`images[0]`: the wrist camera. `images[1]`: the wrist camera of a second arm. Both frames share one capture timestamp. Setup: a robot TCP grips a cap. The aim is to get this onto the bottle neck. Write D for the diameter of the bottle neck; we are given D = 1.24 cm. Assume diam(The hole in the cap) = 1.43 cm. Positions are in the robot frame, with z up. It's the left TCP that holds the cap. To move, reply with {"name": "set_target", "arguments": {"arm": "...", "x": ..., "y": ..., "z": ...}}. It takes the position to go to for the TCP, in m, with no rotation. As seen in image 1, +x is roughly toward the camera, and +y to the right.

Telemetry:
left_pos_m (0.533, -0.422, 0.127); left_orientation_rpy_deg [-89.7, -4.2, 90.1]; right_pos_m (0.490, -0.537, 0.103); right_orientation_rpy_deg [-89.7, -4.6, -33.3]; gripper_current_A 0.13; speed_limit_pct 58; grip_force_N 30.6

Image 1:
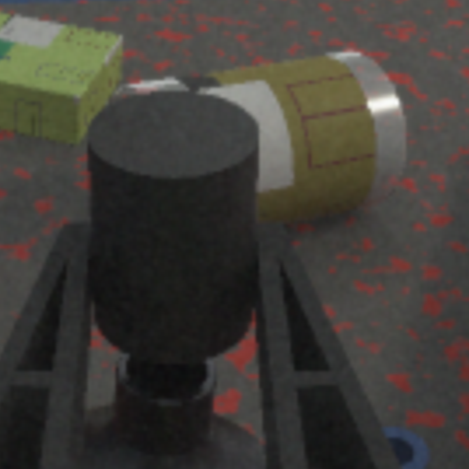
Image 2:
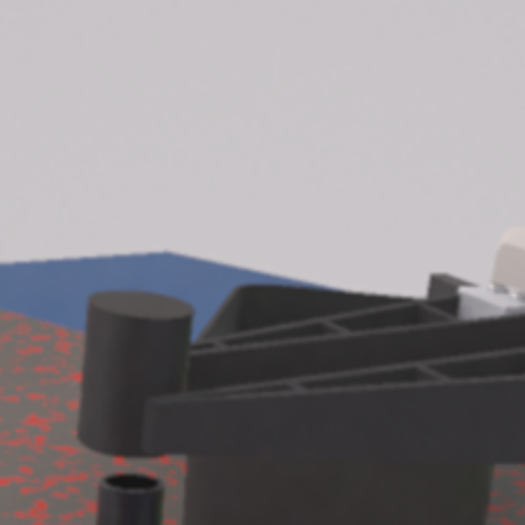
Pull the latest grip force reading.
30.6 N
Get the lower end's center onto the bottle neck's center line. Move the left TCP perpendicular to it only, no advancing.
{"name": "set_target", "arguments": {"arm": "left", "x": 0.534, "y": -0.422, "z": 0.127}}
